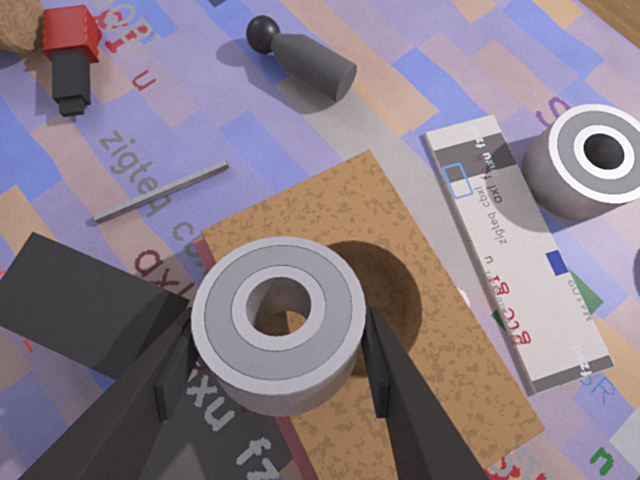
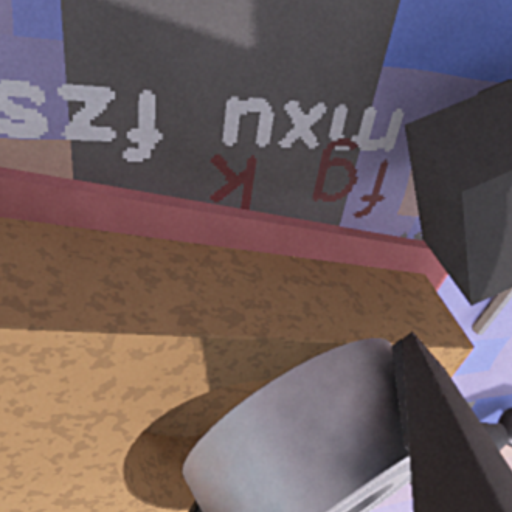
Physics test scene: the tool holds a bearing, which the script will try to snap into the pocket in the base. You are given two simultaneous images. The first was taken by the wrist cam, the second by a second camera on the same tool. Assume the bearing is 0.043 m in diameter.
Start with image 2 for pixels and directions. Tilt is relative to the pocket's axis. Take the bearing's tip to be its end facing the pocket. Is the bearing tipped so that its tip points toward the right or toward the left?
Its tip points toward the left.

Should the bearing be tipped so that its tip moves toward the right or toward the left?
Its tip should move toward the right.

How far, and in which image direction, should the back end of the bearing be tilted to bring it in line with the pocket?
12° to the left

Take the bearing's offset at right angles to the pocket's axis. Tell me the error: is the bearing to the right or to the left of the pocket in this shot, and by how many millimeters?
To the right, 13.0 millimeters

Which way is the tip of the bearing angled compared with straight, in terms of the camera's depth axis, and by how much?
Toward the camera, 17°

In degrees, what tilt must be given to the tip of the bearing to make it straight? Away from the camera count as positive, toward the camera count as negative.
+17°

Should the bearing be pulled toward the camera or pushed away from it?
pushed

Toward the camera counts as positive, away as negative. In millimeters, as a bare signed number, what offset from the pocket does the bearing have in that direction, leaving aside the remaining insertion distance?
19.2
